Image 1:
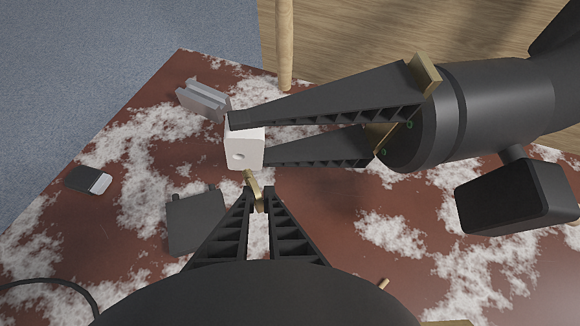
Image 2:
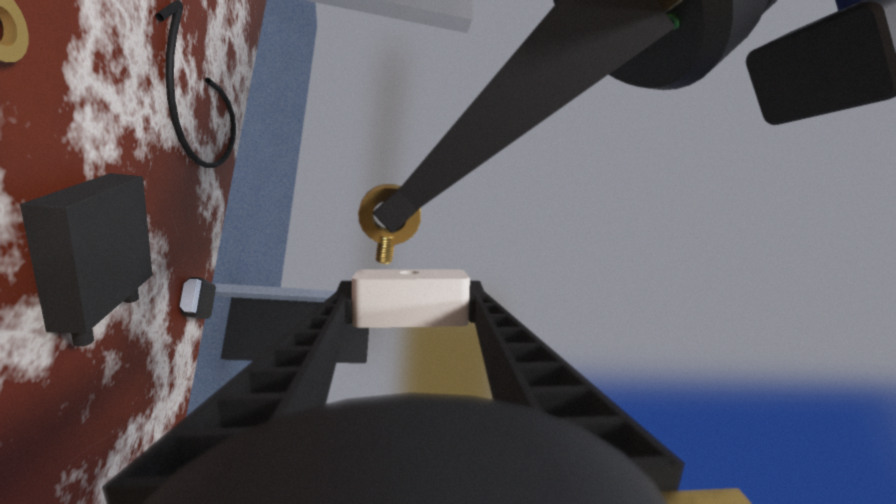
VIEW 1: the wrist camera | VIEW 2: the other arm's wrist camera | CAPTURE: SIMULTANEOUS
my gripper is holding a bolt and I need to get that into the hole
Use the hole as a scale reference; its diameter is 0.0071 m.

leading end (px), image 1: (246, 171)
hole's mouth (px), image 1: (238, 156)
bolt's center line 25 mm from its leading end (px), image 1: (260, 207)
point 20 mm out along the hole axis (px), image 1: (237, 189)
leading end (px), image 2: (383, 260)
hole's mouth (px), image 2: (409, 272)
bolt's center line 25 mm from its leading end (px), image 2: (393, 192)
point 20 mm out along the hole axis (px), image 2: (410, 216)
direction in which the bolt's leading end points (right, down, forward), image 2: [-0.19, 0.89, 0.43]
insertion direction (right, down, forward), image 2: [-0.01, 0.99, 0.11]
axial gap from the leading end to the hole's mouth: 5 mm
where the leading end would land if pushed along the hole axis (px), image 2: (383, 274)
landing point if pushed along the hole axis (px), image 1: (246, 163)

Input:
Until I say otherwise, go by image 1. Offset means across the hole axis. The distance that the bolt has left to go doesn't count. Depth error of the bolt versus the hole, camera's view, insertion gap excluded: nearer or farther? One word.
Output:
farther

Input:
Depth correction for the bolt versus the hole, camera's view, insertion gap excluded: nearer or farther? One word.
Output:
nearer

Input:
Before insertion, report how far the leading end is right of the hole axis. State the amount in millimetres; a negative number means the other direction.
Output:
5

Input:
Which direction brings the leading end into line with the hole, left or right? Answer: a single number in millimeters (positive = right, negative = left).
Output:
-5

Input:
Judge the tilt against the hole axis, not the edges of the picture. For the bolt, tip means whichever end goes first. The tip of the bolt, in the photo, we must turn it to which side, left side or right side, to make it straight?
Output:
right

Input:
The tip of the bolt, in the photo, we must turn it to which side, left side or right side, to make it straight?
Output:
right

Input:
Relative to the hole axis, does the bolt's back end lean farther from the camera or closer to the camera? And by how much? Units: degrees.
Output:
closer, 9.7 degrees

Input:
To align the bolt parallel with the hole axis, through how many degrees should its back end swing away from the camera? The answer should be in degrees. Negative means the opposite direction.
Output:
9.7
